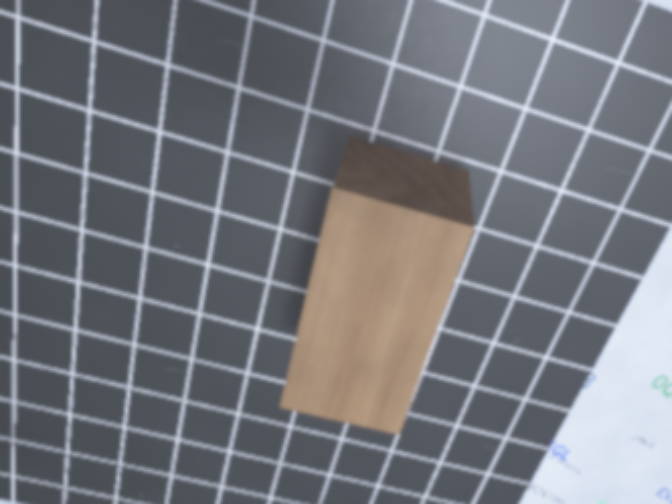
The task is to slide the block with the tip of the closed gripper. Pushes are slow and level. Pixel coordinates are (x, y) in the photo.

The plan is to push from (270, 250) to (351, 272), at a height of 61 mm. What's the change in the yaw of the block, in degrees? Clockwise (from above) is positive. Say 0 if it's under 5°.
17
